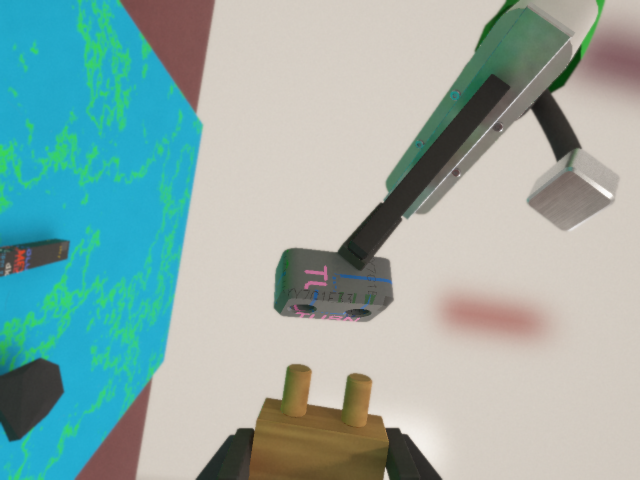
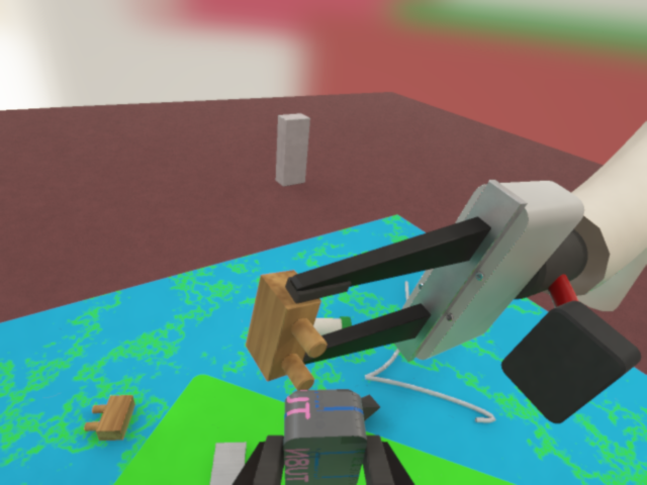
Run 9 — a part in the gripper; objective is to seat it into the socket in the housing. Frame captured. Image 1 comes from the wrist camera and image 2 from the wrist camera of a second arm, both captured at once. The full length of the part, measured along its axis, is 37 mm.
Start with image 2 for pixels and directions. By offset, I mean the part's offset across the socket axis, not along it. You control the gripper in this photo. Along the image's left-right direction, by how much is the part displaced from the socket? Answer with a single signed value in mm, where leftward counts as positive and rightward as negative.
+1.9 mm
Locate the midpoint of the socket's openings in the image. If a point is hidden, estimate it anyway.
(320, 417)
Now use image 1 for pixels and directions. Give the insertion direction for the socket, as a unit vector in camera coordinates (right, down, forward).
[0.00, -0.88, 0.47]
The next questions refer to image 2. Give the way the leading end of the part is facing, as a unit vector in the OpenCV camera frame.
[0.55, 0.52, -0.66]
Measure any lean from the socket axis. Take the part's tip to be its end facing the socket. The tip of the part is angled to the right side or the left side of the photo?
It is angled to the right side.
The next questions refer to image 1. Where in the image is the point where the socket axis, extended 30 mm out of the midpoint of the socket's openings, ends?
(331, 409)
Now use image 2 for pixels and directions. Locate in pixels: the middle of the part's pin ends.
(312, 368)
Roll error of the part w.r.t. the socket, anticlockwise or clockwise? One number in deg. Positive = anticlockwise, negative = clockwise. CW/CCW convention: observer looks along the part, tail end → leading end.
15
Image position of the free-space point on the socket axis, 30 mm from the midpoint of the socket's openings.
(316, 345)
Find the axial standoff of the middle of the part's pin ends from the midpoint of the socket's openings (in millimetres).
19.3
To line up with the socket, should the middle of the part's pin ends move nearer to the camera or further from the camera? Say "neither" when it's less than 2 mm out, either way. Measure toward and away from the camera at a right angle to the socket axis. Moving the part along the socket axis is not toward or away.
neither
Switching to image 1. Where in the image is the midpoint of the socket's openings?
(330, 311)
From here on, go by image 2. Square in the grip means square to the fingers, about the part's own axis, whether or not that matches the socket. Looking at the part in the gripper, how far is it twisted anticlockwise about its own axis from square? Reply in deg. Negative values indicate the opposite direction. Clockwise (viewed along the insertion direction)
2
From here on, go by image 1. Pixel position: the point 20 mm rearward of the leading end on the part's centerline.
(320, 435)
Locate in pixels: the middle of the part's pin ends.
(329, 372)
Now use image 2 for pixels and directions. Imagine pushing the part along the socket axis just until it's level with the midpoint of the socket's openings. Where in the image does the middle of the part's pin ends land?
(314, 417)
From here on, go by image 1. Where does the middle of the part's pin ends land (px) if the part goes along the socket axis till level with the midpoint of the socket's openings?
(328, 313)
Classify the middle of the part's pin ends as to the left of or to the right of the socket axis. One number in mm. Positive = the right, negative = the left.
-0.5
